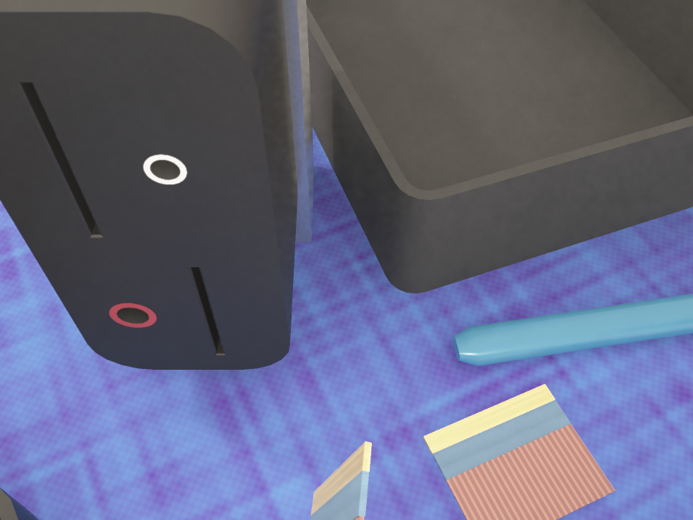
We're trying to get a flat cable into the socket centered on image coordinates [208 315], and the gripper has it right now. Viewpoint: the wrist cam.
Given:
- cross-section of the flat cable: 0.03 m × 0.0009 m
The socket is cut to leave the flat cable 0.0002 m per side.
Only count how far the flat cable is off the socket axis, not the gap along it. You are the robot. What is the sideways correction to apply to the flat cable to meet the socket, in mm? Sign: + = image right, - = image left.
-23.9 mm
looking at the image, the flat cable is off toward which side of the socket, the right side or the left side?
the right side
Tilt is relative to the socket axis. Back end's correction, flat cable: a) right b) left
a
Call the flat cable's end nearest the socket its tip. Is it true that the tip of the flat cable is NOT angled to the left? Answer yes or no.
yes
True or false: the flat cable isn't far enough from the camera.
True
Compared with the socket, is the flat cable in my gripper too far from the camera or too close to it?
It's too close to the camera.
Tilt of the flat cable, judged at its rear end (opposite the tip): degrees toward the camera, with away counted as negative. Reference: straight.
-3°
